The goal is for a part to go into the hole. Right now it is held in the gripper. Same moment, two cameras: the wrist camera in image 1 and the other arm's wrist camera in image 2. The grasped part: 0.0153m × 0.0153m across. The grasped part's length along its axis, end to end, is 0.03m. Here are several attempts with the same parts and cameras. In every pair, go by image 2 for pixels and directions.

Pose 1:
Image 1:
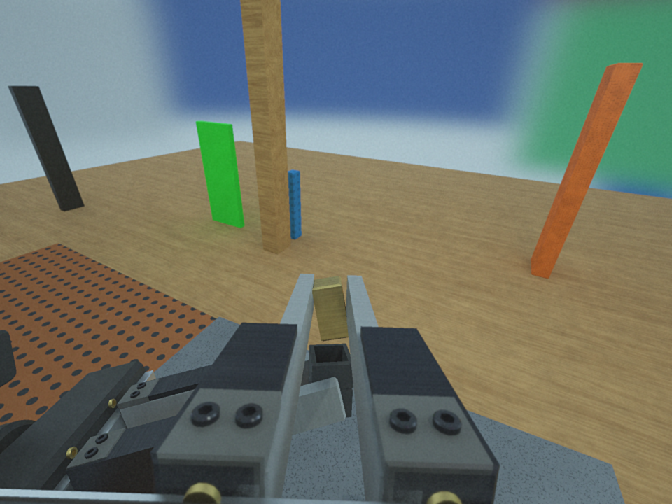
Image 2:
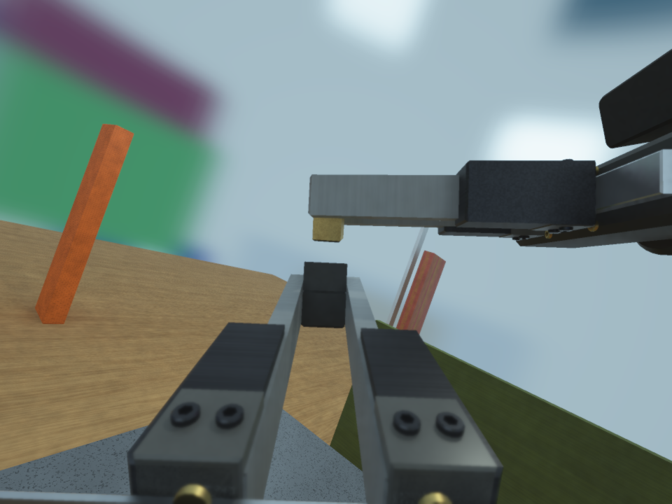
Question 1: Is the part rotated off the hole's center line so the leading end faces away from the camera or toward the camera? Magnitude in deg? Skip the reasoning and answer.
away, 11.2°
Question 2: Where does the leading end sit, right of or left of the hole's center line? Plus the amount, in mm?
right, 0.8 mm
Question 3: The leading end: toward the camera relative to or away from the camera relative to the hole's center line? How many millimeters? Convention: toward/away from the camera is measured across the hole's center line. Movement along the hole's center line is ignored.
away, 2.4 mm
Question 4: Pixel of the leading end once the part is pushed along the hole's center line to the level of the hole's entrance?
x=327, y=262
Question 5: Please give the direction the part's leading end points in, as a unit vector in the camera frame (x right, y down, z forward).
[-0.05, 0.99, 0.15]

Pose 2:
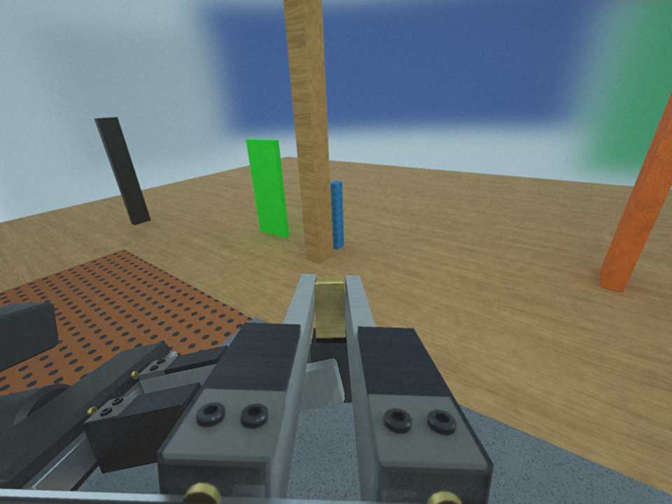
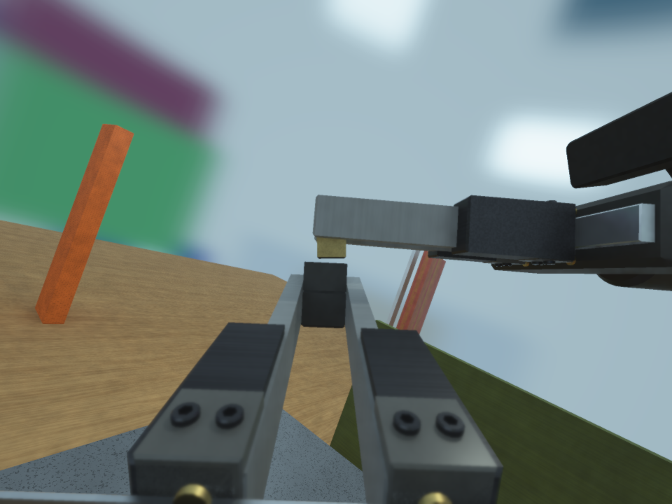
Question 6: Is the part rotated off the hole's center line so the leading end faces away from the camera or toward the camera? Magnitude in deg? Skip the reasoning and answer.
away, 2.2°
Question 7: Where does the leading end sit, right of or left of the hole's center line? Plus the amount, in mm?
right, 2.9 mm
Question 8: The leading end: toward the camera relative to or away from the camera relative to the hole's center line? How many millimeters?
toward, 0.6 mm
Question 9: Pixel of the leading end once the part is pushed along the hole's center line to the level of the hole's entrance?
x=331, y=262
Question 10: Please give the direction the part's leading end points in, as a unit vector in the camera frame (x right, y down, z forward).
[0.01, 1.00, -0.01]

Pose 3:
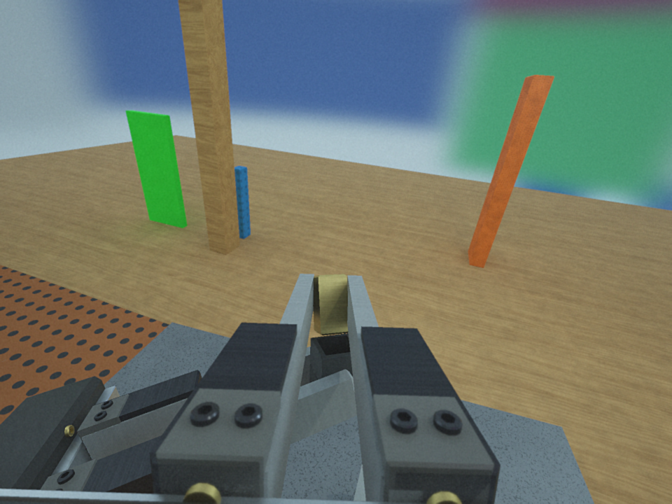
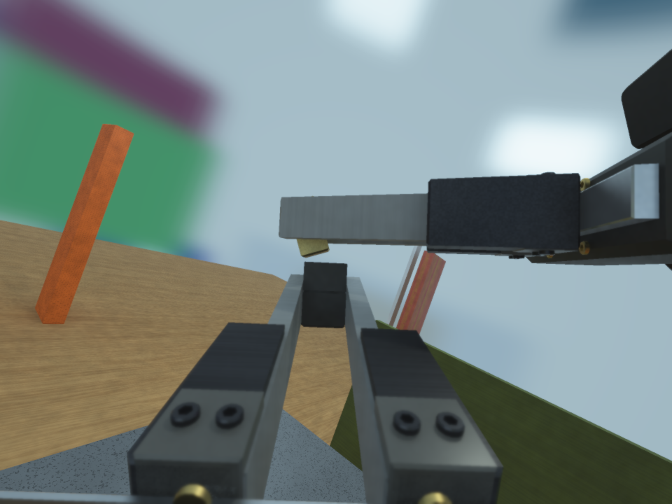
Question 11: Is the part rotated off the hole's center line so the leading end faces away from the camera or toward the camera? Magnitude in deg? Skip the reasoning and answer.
toward, 1.2°
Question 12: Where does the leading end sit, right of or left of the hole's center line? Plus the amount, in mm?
left, 5.4 mm
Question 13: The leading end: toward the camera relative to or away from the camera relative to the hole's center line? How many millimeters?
toward, 1.2 mm
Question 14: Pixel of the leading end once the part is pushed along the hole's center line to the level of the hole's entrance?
x=316, y=262
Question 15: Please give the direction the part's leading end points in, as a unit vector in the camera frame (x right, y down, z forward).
[0.26, 0.96, -0.06]

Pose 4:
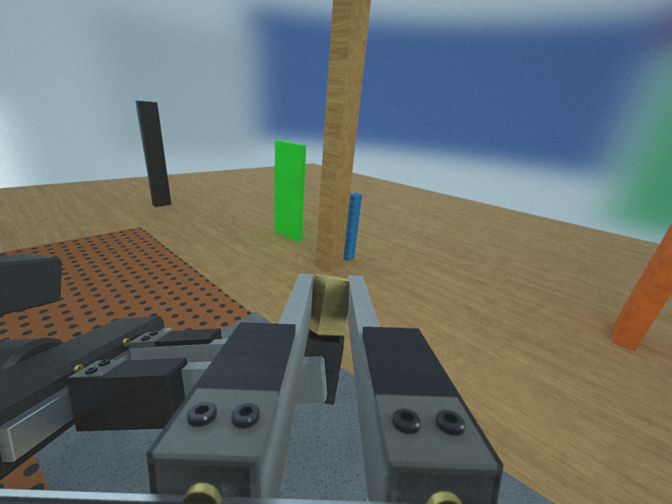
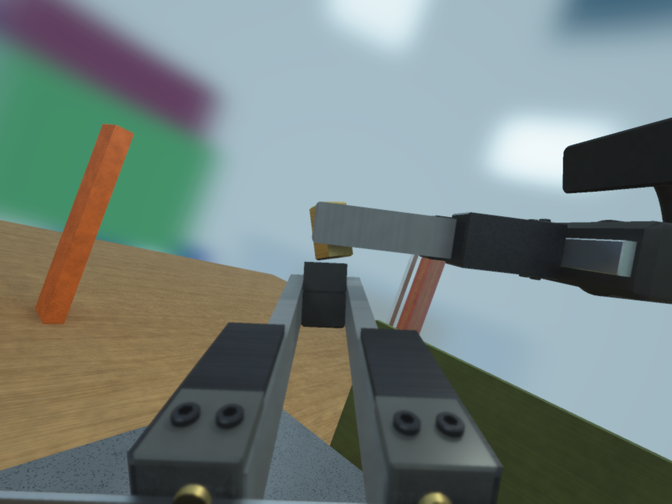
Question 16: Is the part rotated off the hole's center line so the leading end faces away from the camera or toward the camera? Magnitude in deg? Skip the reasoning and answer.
away, 0.3°
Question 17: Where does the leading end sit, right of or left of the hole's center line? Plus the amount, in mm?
right, 4.5 mm
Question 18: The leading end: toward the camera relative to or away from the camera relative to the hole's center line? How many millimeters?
away, 0.1 mm
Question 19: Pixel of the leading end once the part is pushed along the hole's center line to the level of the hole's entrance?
x=334, y=263
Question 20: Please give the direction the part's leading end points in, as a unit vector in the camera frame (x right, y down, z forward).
[0.12, 0.99, -0.04]

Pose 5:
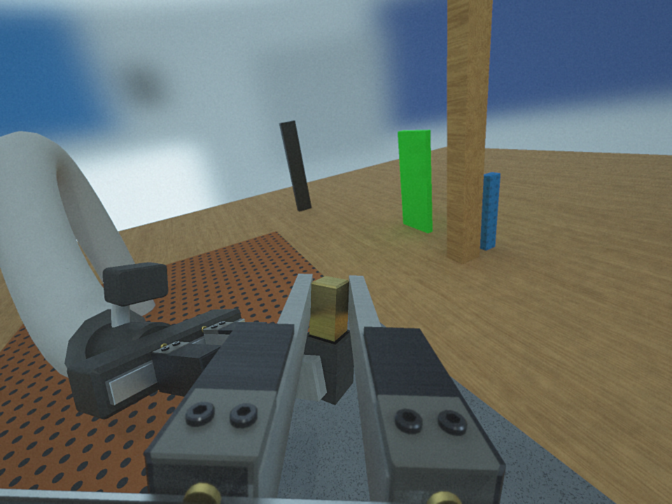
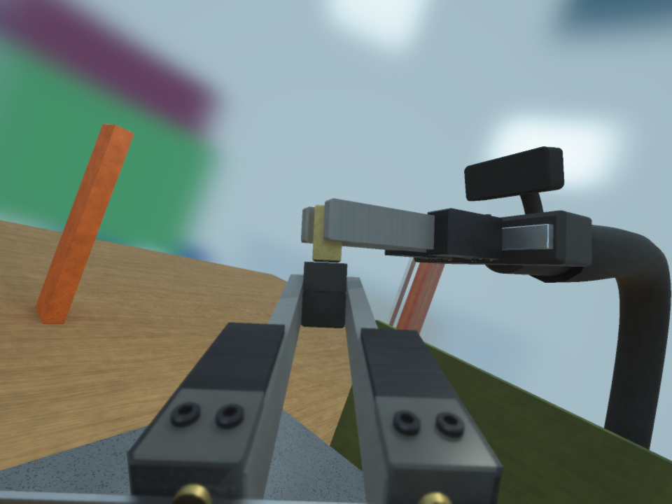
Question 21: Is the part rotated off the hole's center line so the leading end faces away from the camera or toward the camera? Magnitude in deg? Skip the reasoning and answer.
toward, 0.1°
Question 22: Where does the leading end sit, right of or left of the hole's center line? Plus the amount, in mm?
right, 0.4 mm
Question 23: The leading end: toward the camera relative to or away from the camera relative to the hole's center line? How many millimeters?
0.0 mm
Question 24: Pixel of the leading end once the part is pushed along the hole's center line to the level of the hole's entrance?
x=326, y=262
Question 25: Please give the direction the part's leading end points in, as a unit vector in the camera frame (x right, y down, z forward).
[-0.05, 1.00, -0.05]

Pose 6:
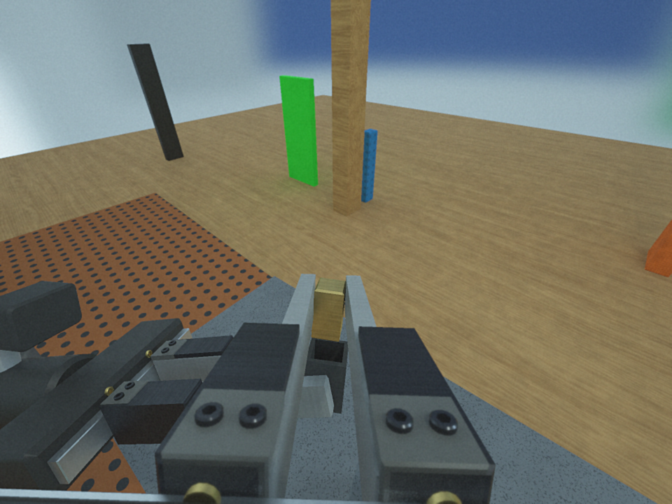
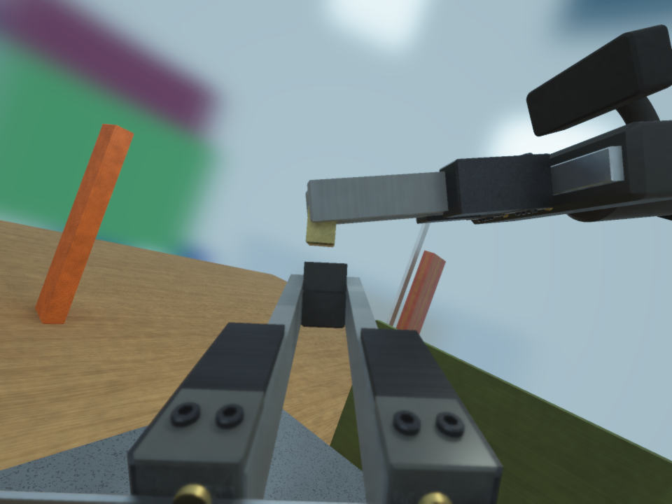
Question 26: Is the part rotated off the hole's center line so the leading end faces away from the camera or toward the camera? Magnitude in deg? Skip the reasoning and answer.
toward, 0.6°
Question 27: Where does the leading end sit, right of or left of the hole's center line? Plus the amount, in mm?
left, 3.3 mm
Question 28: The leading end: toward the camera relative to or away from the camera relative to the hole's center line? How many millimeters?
toward, 1.5 mm
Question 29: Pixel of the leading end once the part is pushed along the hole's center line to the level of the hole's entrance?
x=319, y=262
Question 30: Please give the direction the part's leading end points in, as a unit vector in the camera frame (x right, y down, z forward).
[-0.08, 1.00, -0.06]
